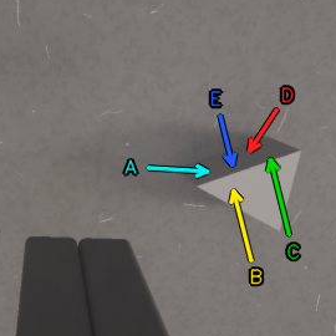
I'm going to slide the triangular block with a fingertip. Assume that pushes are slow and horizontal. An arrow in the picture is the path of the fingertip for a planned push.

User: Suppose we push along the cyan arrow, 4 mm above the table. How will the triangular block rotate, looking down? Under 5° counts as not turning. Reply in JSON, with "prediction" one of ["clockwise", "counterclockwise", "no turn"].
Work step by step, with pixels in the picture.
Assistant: The push goes from [148, 167] to [207, 171].
In the picture, it goes mostly right.
The center of mass is at [244, 180]. Projected to the push's height, it's at [234, 173].
The push's line passes through the center of mass.
Pushing right, through the center of mass, slides it with almost no turn.
Answer: {"prediction": "no turn"}
